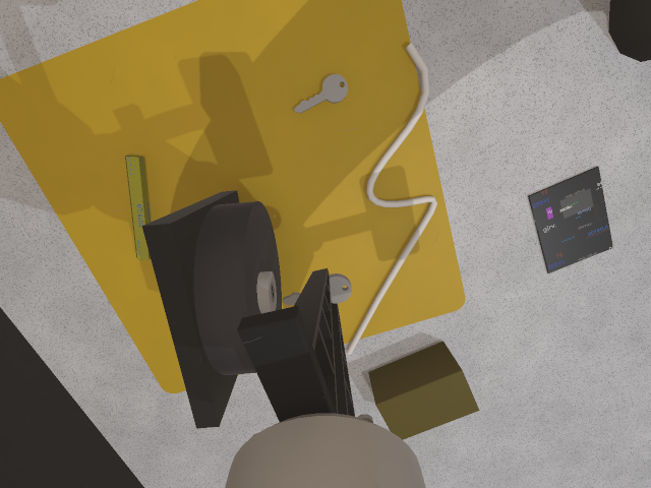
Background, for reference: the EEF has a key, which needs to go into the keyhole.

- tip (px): (283, 300)
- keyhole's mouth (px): (272, 291)
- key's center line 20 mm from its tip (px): (313, 293)
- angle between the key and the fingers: 90°
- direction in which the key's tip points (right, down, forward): [-0.97, 0.23, 0.10]
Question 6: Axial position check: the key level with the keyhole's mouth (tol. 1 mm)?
no
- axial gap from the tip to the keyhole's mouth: 6.5 mm
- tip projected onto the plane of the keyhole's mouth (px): (273, 301)
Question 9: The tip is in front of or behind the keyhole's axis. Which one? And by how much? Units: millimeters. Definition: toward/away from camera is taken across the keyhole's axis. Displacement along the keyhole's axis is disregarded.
Can't tell exactly from this view: probably between 4.0 mm in front and 10.0 mm behind. I'd look again from closer, or from another side.
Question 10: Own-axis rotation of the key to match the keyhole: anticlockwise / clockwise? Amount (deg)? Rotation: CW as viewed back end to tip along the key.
Can't tell exactly from this view: probably between 34° clockwise and 6° anticlockwise. I'd look again from closer, or from another side.
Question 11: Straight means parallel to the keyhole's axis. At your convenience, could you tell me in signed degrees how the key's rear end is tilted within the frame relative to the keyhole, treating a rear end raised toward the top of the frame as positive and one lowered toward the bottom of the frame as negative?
+8°
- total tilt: 10°
